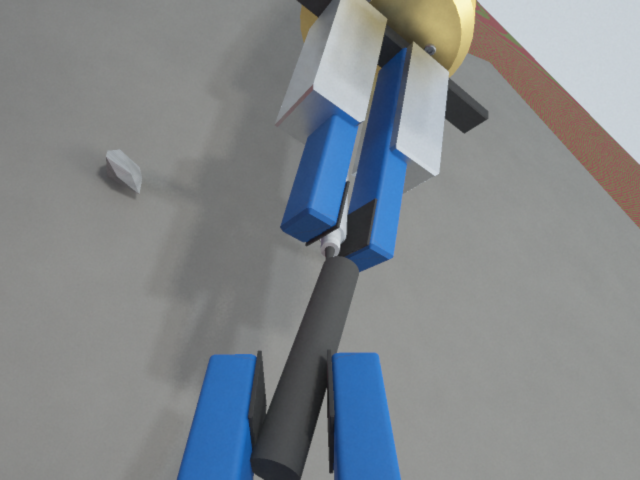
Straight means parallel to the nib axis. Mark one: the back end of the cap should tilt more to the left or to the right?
right

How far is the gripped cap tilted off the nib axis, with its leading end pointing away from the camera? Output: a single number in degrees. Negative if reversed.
-7.8

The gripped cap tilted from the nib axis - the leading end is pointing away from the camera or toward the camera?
toward
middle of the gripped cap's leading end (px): [341, 269]
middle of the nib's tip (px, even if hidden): [328, 261]
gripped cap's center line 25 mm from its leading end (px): [317, 340]
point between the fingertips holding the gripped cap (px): [295, 378]
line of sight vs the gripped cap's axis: 45.2 deg
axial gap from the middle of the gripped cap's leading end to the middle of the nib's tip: 3.7 mm
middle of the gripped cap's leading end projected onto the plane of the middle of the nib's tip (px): [341, 261]
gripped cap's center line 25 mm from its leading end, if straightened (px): [337, 334]
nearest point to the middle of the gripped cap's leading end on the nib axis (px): [328, 268]
